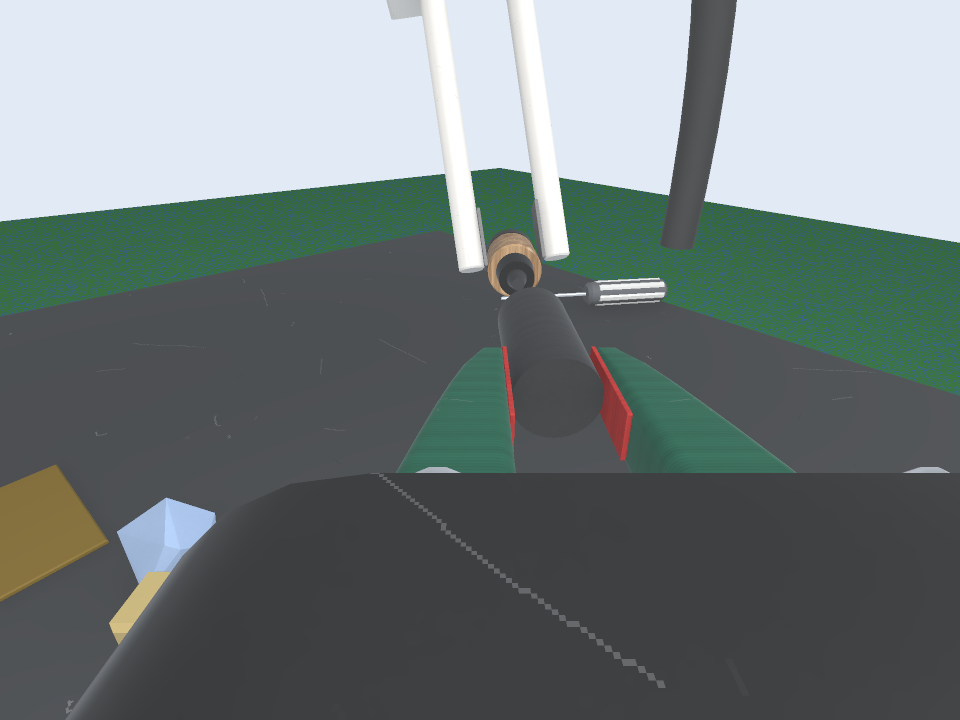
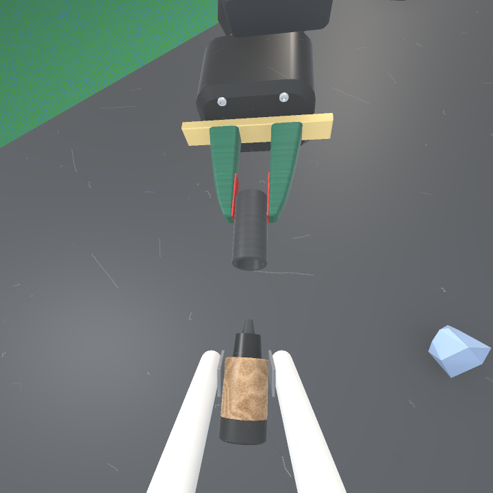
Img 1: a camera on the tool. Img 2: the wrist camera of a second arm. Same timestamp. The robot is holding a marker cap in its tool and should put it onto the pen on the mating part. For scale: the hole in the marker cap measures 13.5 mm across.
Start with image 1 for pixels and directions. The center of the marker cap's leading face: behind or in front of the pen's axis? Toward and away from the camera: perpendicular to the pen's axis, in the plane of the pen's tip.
behind
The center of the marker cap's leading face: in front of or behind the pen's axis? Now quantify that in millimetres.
1.9 mm behind
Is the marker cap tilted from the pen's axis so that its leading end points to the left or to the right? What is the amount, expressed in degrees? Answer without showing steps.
1° left
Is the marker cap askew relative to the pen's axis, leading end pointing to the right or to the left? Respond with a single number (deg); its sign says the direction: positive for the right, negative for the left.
-1
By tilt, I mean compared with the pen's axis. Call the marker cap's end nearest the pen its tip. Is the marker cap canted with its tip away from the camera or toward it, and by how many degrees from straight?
Tip toward the camera, 3°
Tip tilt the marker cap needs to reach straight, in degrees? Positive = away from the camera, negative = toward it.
+3°
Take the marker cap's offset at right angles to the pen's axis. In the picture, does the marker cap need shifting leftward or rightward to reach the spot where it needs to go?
It needs shifting leftward.
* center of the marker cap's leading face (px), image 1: (531, 319)
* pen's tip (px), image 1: (518, 284)
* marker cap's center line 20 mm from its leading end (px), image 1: (542, 354)
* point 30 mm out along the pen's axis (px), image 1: (527, 317)
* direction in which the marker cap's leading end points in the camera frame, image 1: [-0.03, -0.46, 0.89]
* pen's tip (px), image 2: (249, 320)
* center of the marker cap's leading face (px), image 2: (249, 264)
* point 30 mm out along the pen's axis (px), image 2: (252, 256)
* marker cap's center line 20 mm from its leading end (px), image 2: (250, 228)
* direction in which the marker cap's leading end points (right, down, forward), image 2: [-0.03, 0.89, -0.45]
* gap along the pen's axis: 26.7 mm
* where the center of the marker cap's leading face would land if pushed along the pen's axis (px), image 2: (246, 320)
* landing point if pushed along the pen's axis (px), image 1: (522, 289)
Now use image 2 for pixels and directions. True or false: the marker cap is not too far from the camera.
False
